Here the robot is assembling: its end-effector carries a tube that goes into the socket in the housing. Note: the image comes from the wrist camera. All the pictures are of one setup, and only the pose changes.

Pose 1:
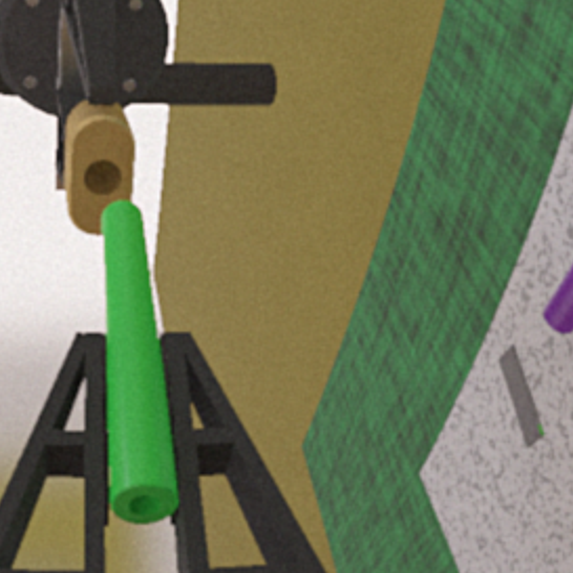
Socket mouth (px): (102, 177)

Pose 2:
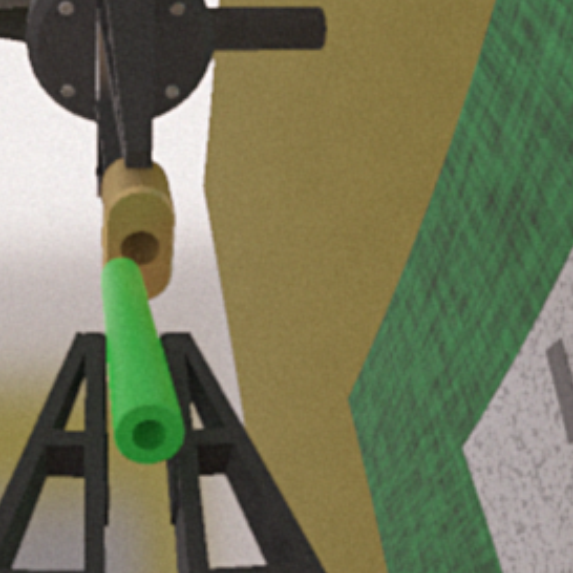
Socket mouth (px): (140, 248)

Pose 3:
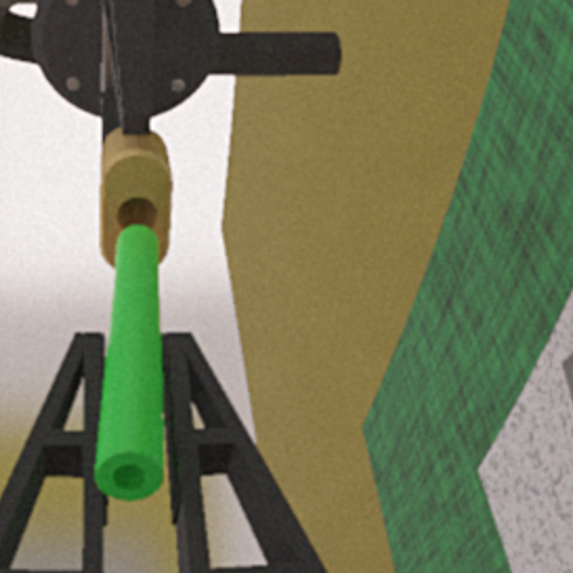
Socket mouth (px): (137, 215)

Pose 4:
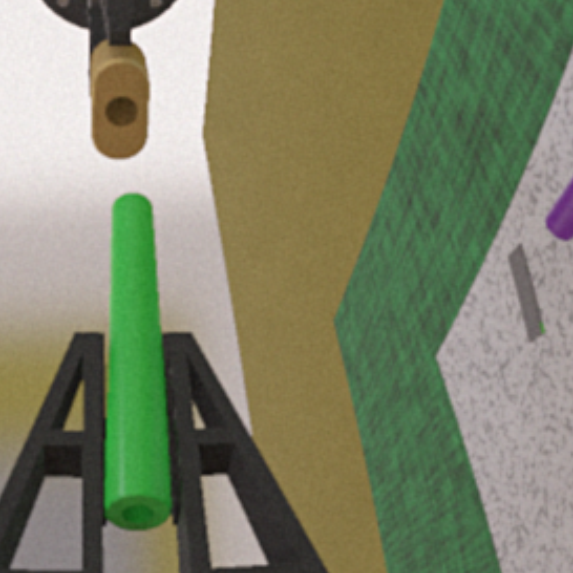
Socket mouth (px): (121, 111)

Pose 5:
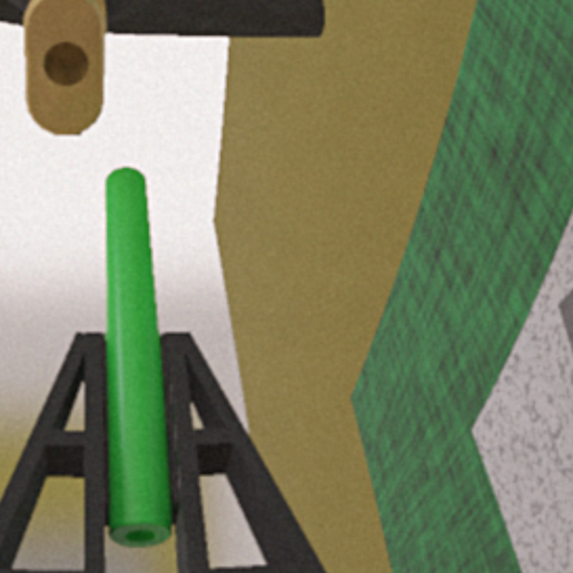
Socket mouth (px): (66, 64)

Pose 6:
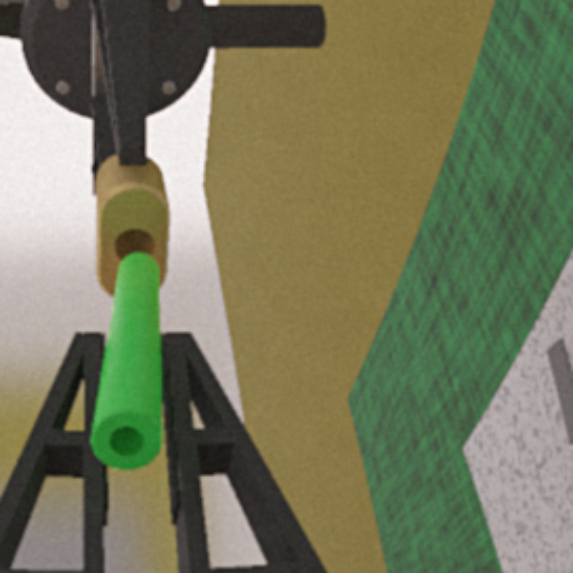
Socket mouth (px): (134, 246)

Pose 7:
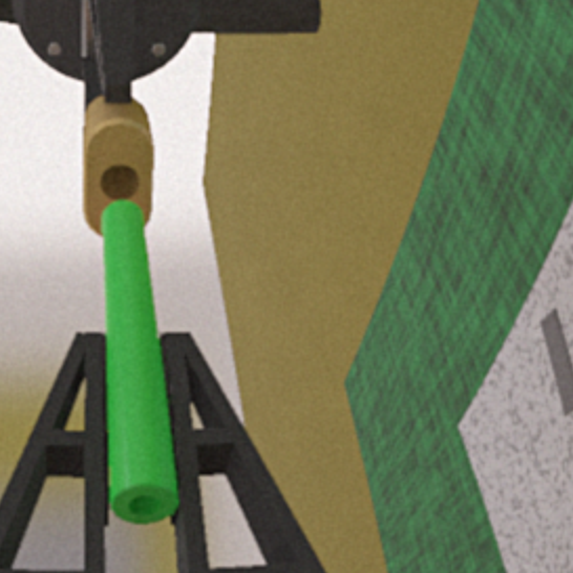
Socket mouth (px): (119, 182)
